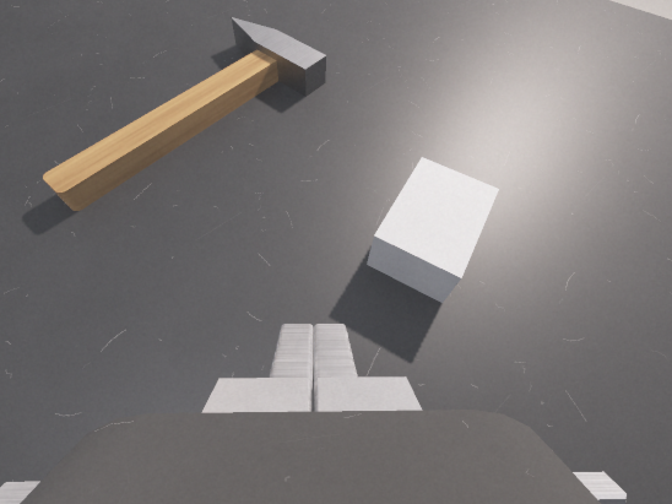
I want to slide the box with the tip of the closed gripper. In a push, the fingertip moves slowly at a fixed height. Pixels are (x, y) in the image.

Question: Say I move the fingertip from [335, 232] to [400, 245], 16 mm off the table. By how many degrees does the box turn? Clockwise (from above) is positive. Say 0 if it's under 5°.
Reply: -26
